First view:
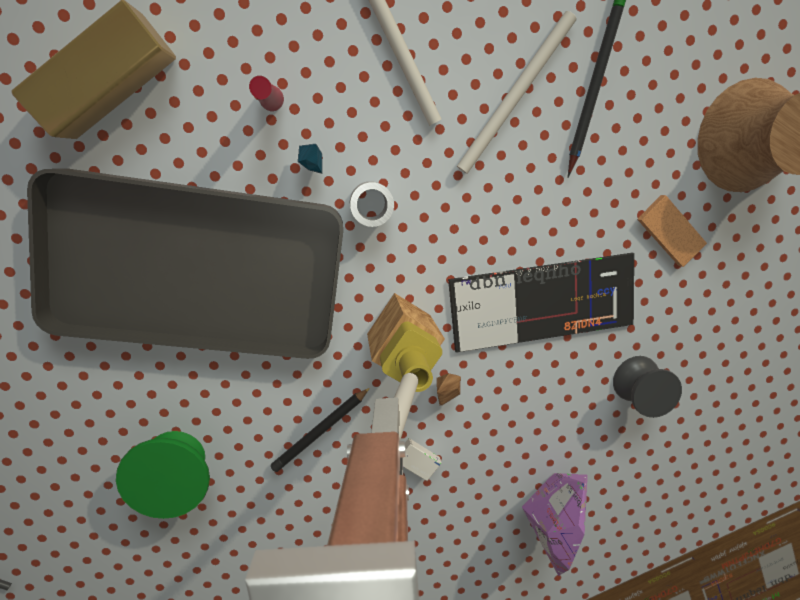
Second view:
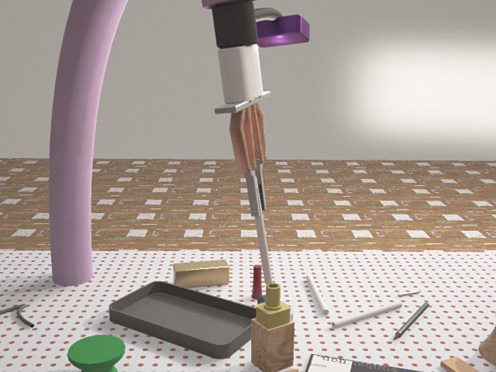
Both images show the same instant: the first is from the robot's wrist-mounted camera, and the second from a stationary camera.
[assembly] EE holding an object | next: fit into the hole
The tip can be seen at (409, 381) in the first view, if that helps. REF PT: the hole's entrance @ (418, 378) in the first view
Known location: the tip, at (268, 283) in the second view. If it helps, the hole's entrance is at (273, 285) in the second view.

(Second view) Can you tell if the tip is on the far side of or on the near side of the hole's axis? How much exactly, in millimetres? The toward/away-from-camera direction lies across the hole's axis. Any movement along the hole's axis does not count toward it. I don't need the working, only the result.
Far side, 1.5 mm

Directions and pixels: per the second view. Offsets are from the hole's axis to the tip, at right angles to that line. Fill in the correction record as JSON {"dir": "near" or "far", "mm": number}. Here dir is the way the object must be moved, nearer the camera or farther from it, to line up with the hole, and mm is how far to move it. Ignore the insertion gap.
{"dir": "near", "mm": 1.5}

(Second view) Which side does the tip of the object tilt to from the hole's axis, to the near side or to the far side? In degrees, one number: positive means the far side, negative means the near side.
-12.4
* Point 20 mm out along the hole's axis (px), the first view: (424, 393)
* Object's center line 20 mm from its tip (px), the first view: (406, 391)
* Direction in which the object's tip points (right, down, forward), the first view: [0.12, -0.13, 0.98]
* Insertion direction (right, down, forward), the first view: [-0.12, -0.27, 0.96]
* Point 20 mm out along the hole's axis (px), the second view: (273, 269)
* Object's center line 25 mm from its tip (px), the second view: (265, 261)
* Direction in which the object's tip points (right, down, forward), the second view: [0.16, 0.99, 0.03]
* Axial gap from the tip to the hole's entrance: 2.3 mm
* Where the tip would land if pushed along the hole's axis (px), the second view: (268, 284)
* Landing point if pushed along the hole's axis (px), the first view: (409, 379)
